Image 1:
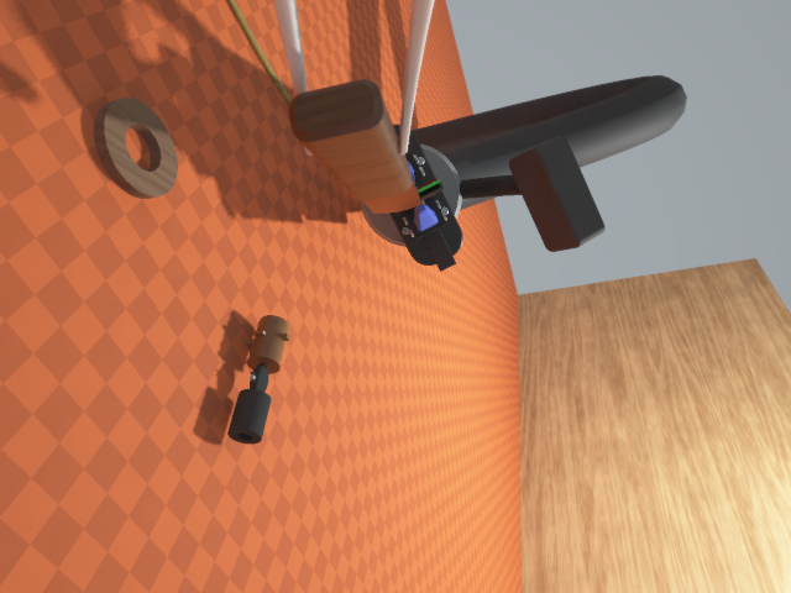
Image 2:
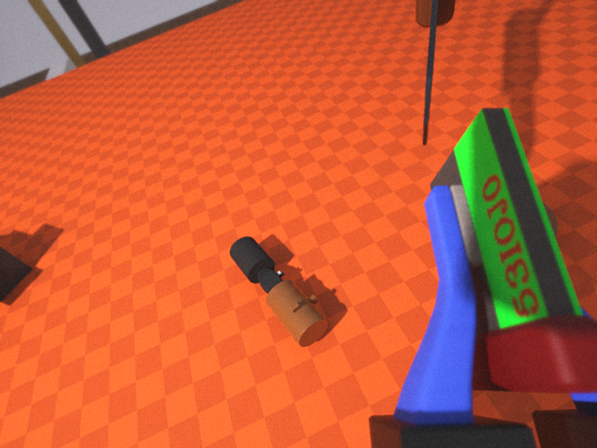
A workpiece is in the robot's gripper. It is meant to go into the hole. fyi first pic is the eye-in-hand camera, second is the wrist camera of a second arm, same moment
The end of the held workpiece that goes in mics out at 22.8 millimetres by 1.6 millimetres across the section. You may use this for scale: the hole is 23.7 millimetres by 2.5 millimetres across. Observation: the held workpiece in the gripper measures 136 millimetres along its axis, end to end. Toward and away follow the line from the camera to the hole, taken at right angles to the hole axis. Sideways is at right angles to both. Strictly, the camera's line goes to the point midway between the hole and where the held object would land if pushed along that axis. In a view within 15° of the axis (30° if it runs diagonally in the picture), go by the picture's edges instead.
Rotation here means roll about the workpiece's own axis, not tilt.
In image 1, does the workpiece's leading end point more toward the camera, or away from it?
away
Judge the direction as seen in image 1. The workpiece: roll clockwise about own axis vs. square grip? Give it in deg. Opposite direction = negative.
-9
